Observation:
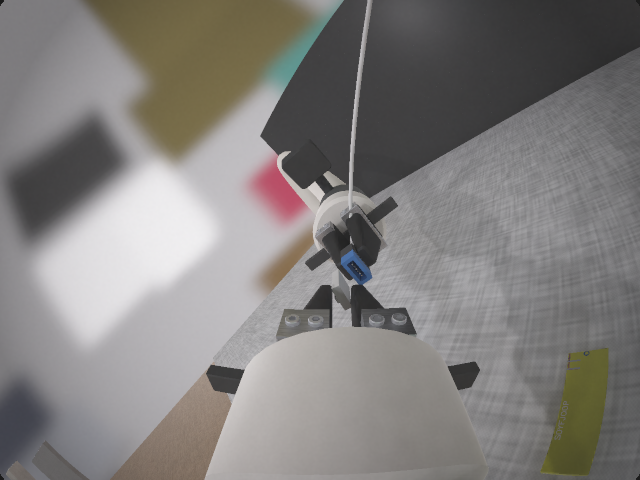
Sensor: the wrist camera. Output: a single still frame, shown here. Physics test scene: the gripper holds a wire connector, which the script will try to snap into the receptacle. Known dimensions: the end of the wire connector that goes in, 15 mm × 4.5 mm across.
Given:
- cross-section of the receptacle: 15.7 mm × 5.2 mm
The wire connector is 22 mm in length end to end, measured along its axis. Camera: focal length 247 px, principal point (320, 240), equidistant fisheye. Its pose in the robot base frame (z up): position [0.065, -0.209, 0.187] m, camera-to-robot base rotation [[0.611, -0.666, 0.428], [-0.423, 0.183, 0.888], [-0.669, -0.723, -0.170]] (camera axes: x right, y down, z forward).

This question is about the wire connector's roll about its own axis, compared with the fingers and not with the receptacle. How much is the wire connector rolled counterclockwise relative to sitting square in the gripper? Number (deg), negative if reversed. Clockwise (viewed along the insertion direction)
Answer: 28.5
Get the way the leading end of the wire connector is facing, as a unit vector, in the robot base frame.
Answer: [0.65, 0.76, 0.03]
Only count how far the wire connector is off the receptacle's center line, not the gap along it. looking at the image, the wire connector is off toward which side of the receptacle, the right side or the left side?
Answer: the left side
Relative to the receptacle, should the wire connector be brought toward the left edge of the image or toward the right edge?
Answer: It should be brought toward the right edge.
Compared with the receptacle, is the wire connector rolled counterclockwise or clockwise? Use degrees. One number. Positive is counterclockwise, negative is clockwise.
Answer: -9.7
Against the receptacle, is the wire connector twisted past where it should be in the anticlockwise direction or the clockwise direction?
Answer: clockwise
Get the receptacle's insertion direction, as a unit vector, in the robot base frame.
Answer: [0.65, 0.76, 0.03]
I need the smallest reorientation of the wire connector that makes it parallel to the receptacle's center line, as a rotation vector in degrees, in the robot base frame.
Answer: [0, 0, 0]
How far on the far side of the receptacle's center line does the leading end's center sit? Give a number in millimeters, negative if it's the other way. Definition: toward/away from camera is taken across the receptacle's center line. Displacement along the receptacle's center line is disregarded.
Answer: 4.7
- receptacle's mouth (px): (357, 271)
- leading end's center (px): (341, 279)
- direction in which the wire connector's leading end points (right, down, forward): [0.05, -0.32, 0.95]
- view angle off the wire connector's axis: 27.9 degrees
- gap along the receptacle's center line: 0.1 mm
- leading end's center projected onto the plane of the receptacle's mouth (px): (341, 279)
